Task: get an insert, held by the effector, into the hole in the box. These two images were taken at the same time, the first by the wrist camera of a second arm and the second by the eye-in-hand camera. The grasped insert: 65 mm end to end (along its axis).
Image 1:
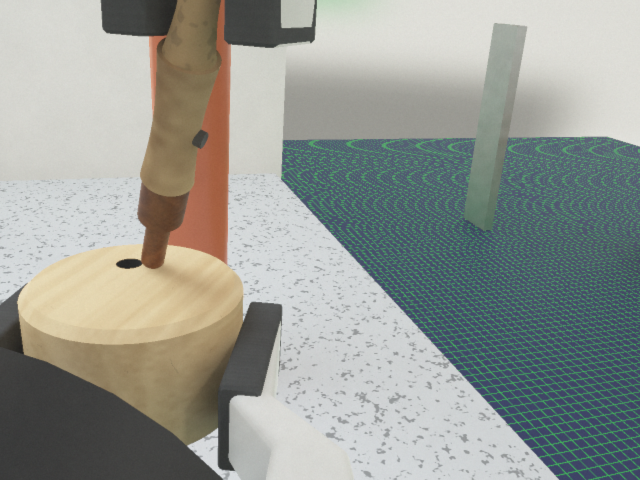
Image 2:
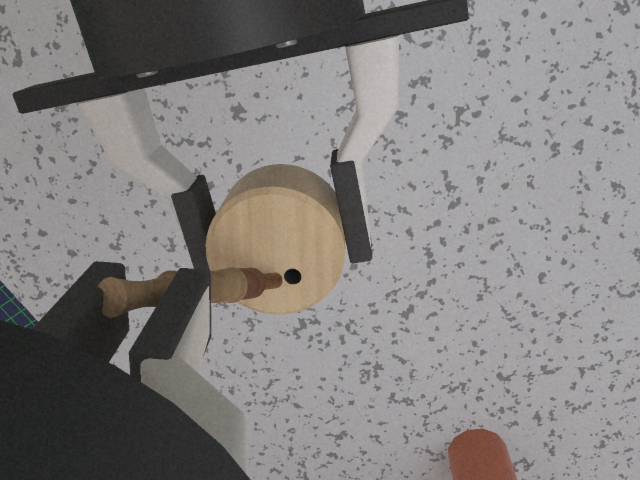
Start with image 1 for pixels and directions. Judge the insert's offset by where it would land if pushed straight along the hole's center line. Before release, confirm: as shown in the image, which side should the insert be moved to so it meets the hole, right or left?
Left
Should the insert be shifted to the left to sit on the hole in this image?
Yes
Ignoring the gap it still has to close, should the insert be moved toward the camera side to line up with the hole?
No
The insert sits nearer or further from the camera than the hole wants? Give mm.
Nearer, 1.8 mm.
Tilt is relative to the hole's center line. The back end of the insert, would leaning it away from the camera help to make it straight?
Yes
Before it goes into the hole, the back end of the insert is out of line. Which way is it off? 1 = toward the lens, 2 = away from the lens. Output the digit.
1
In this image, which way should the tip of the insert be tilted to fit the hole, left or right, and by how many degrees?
Right, 7 degrees
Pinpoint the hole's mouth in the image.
(129,263)
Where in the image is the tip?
(152,260)
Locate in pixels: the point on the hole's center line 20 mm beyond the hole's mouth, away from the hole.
(123,163)
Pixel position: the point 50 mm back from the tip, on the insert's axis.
(192,38)
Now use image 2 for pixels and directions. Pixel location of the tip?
(276,280)
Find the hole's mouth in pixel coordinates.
(292,276)
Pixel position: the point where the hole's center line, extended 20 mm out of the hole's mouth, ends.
(285,311)
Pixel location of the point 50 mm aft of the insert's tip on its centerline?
(162,292)
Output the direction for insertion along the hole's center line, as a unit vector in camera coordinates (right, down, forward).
[0.05, -0.39, 0.92]
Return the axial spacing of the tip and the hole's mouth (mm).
1.2 mm
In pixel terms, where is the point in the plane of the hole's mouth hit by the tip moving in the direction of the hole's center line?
(276,278)
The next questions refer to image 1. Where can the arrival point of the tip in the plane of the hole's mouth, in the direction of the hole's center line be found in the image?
(152,265)
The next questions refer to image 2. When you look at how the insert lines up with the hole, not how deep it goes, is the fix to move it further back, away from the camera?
No
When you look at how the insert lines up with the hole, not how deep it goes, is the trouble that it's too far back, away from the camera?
Yes
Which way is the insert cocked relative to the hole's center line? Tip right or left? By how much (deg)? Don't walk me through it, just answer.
right, 26°
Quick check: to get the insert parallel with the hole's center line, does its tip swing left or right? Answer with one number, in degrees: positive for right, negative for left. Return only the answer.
-26
